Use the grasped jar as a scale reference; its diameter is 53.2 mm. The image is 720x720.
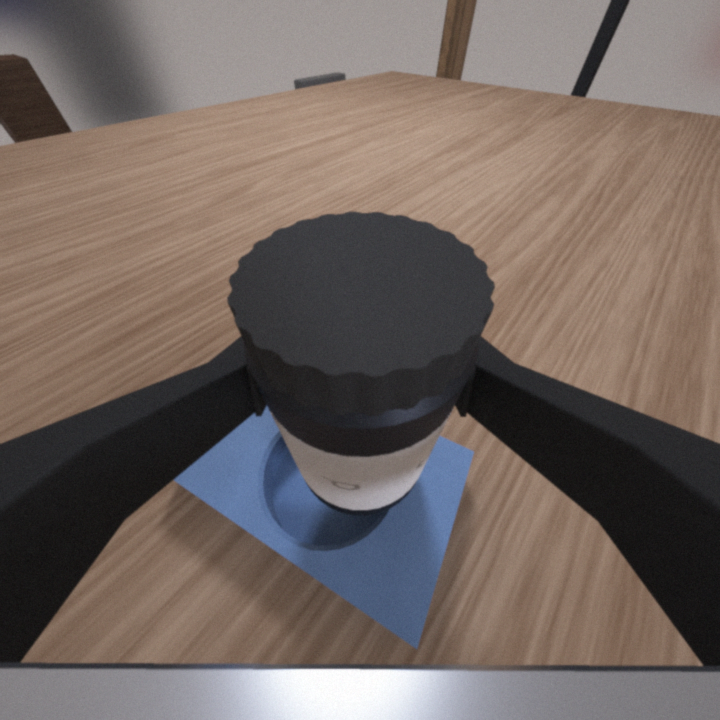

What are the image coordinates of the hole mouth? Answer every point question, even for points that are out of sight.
[328, 468]
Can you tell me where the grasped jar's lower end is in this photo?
[360, 449]
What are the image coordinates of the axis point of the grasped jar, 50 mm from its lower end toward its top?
[360, 386]
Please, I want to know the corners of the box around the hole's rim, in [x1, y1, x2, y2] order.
[262, 411, 393, 544]
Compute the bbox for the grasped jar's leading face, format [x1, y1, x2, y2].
[304, 401, 416, 510]
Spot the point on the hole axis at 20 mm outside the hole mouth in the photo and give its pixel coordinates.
[325, 452]
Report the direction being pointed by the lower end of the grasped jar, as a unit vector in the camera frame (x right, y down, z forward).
[0.00, 0.62, 0.78]
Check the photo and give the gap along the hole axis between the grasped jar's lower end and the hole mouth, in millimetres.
14.3 mm
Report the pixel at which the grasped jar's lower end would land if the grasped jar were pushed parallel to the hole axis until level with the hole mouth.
[360, 461]
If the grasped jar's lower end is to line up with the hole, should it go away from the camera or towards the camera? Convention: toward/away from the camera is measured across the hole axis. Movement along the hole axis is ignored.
towards
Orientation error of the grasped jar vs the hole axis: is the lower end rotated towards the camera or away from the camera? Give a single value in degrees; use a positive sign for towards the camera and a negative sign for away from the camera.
0
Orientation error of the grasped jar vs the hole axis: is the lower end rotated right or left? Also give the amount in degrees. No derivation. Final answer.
right, 1°
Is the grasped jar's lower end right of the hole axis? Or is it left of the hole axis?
right
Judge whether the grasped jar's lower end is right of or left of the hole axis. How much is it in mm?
right, 15.3 mm
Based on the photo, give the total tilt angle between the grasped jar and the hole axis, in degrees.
1°
